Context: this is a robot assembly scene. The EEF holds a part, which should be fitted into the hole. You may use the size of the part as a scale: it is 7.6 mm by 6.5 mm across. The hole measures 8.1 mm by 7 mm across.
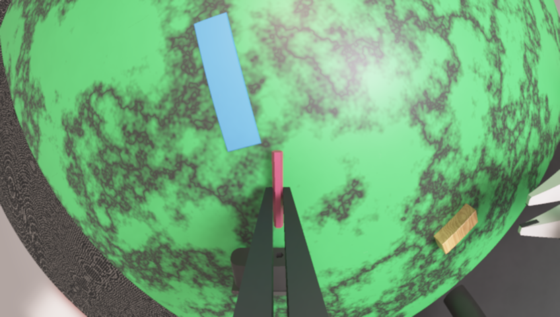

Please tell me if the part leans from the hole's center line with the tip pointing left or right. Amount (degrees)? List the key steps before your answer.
Tip at (278, 225)
50 mm back along its center line: (277, 164)
If it were straight, that would be at (277, 164)
The difference has a component of 0.0 px right
At about 1.46 px/mm, that's 0.0 / 1.46 = 0.0 mm
Its rear end leans asin(0.0 / 50) = 0° that way
=> 0 deg
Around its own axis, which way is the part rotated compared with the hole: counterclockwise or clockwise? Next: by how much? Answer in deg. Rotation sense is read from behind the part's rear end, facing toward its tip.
Hard to tell from this view: somewhere between 26 deg clockwise and 14 deg counterclockwise. I'd look again from closer, or from another side.
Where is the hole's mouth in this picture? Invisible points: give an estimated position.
(279, 254)
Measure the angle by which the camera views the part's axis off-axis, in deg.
55
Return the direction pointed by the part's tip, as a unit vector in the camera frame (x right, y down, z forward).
[0.01, 0.96, 0.29]
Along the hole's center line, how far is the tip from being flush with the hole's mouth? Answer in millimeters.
31.6 mm
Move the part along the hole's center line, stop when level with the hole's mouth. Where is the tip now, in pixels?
(279, 254)
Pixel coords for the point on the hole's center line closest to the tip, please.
(278, 225)
